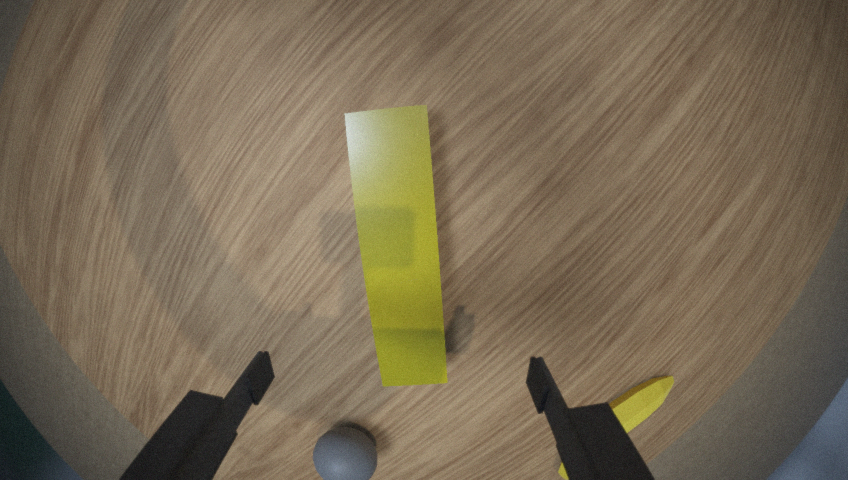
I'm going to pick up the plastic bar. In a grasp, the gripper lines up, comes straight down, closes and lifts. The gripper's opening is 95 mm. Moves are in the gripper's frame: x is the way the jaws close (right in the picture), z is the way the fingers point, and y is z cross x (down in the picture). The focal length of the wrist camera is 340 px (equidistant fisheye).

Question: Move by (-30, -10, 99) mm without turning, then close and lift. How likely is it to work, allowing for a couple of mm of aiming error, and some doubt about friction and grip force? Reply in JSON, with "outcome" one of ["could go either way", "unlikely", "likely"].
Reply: {"outcome": "could go either way"}

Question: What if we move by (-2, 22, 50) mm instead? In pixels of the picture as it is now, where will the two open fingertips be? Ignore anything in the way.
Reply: (311, 344) and (492, 347)

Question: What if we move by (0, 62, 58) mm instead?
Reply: (329, 391) and (487, 394)
